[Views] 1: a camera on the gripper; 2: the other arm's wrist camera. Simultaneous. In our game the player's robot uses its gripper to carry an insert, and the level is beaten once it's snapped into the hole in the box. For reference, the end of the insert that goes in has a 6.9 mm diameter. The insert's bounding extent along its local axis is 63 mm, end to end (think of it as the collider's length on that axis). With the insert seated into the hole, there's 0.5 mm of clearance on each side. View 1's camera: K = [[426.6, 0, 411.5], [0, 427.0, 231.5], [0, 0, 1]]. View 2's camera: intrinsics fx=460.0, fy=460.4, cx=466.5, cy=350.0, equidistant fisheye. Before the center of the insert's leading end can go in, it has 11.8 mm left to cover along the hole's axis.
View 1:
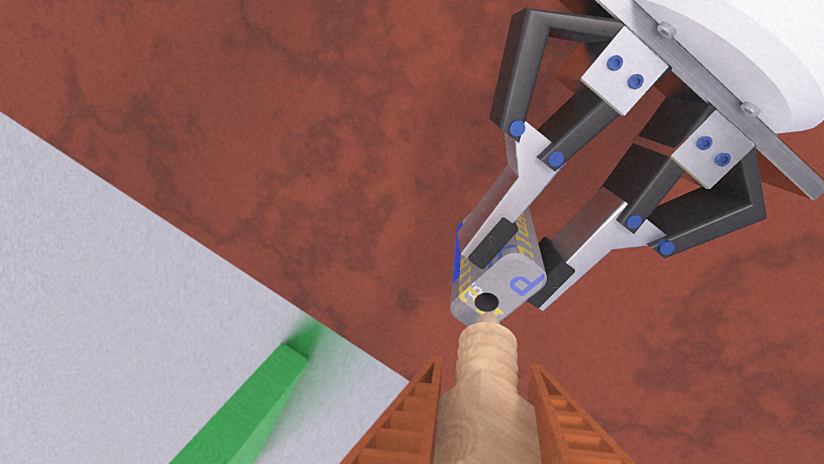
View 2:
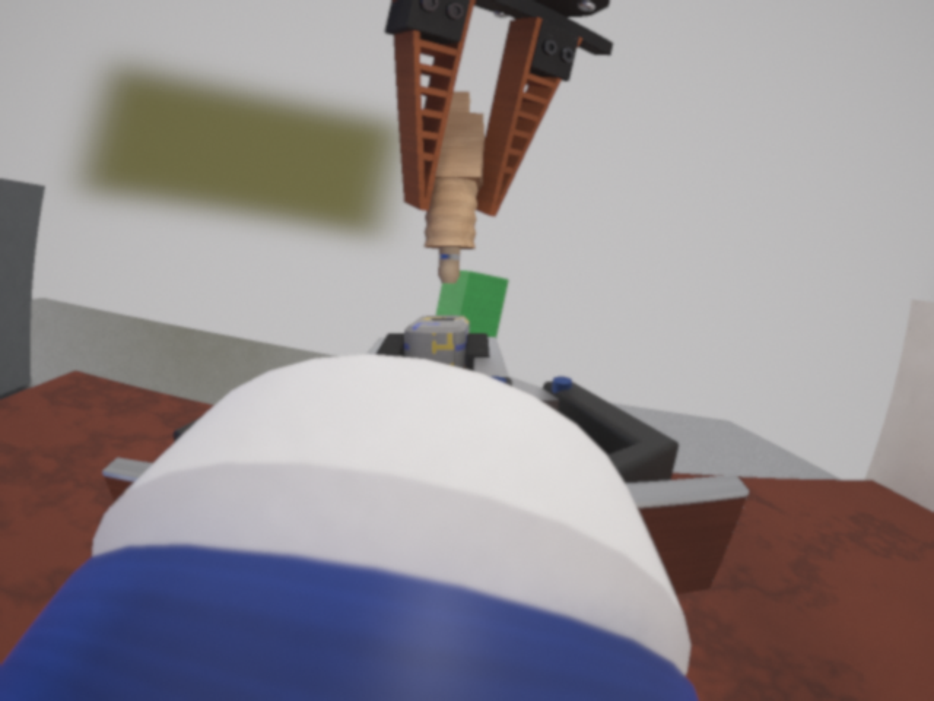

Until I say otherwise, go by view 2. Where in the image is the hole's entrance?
(443, 319)
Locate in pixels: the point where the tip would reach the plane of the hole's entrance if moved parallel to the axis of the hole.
(448, 320)
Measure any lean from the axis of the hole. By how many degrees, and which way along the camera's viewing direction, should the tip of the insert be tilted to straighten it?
3° away from the camera
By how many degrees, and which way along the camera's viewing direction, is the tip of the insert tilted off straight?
3° toward the camera
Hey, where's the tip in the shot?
(448, 283)
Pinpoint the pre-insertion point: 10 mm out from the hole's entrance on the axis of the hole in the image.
(443, 288)
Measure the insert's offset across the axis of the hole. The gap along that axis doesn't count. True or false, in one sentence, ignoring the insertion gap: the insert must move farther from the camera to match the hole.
True, it must move farther from the camera.
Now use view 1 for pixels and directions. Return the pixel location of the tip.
(488, 317)
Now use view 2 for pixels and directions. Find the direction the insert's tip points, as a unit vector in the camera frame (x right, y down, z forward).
[-0.03, 0.99, 0.13]
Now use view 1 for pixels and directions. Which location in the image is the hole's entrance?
(486, 302)
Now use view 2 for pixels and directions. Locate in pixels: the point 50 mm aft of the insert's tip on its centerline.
(454, 132)
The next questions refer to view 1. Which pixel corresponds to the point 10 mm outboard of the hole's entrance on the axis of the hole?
(487, 321)
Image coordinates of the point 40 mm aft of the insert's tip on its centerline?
(484, 432)
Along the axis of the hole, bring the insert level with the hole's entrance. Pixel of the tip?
(487, 294)
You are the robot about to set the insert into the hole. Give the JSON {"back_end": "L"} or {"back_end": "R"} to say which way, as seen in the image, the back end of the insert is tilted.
{"back_end": "L"}
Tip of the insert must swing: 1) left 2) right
1
